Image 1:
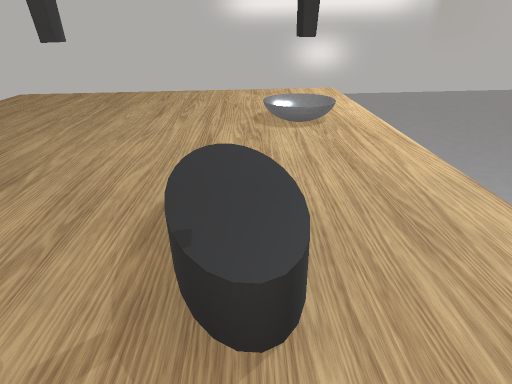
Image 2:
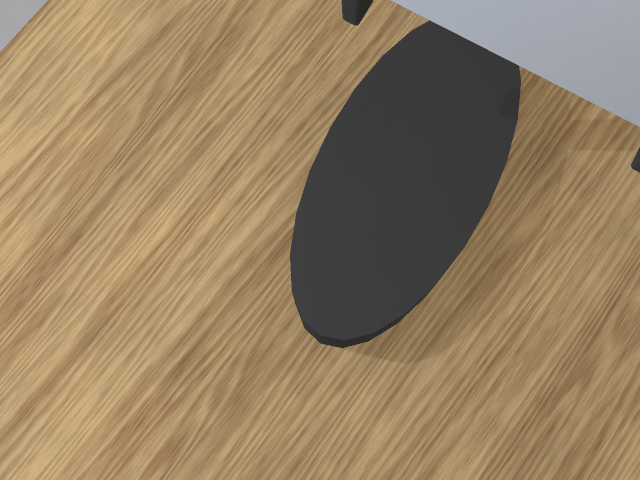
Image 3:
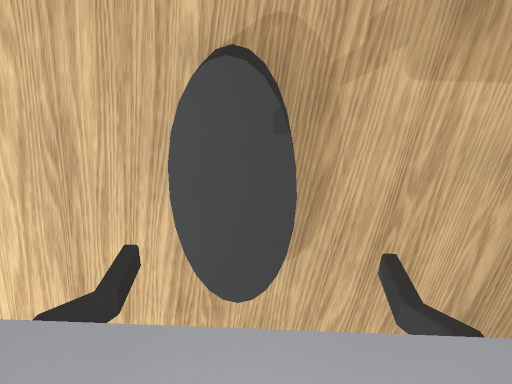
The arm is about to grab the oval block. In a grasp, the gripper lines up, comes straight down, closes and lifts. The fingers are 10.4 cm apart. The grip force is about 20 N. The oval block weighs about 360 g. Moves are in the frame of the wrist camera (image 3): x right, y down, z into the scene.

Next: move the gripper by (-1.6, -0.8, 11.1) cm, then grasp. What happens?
It's held firmly, and lifts cleanly.
